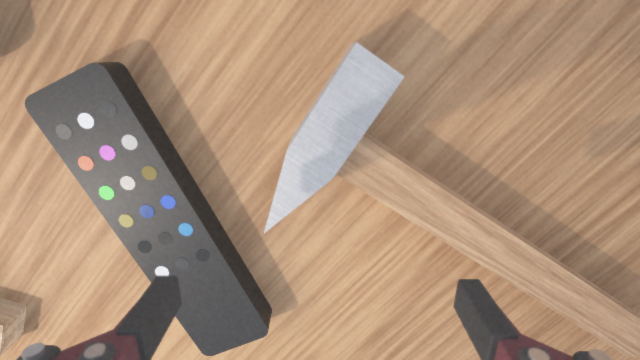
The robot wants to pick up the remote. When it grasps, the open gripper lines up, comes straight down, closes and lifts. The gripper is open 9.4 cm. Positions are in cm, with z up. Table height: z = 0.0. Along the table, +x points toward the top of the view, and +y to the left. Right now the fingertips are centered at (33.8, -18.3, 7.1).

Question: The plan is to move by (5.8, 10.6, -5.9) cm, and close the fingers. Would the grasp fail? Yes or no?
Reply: No
